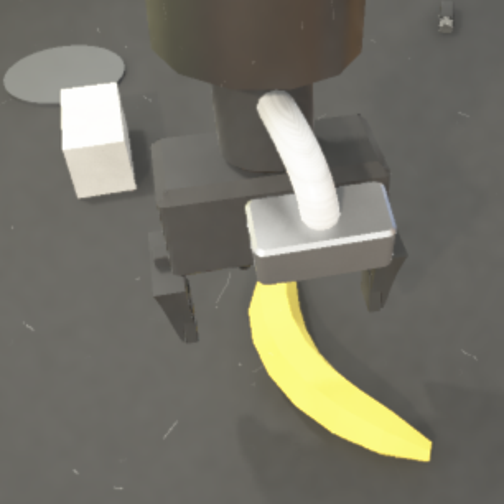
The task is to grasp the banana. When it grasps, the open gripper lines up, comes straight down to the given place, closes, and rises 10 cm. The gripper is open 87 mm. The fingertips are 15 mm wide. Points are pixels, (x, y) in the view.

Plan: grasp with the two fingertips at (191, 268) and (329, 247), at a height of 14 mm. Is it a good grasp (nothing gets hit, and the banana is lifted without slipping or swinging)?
No.
